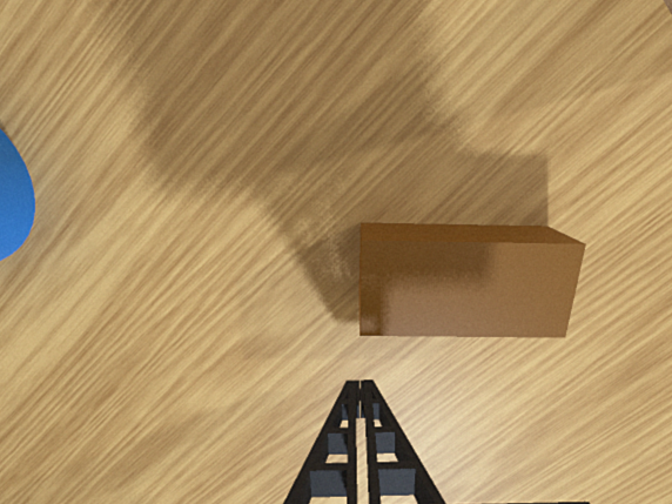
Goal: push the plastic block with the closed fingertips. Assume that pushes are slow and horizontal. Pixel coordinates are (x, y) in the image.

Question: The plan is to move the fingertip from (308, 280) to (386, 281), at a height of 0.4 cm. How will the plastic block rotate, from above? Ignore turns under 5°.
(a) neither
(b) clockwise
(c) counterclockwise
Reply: a
